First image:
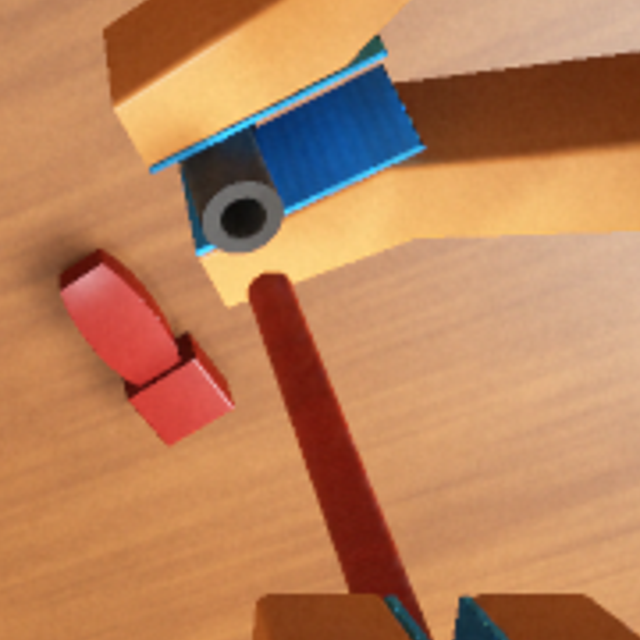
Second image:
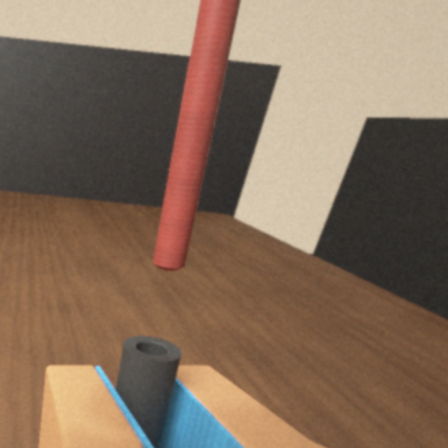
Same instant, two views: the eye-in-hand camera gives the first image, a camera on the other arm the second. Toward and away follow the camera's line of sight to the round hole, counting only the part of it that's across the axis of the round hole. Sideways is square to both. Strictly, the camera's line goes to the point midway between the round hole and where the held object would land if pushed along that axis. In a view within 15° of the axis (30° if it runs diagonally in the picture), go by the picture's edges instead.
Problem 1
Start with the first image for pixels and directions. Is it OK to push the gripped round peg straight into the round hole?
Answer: Yes. It's lined up and straight, so push it straight in.
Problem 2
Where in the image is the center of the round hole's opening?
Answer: (243, 218)
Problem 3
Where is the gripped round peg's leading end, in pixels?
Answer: (268, 286)
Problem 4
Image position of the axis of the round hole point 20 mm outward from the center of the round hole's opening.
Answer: (287, 337)
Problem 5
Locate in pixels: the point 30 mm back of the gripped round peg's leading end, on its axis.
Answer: (353, 516)
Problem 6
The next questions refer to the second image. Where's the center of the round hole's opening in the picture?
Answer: (152, 347)
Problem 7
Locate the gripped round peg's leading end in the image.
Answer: (167, 268)
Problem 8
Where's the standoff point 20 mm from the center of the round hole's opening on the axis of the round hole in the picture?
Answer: (180, 206)
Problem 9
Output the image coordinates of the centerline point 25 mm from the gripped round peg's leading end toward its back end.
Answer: (210, 51)
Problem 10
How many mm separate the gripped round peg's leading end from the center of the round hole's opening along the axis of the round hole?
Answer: 11.9 mm
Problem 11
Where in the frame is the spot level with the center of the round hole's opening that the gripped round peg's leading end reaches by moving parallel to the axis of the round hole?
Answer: (151, 347)
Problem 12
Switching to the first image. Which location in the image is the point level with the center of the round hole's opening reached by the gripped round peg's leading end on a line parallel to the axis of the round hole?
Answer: (242, 219)
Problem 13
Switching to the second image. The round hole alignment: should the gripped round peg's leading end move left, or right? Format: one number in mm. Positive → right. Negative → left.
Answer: 0.0
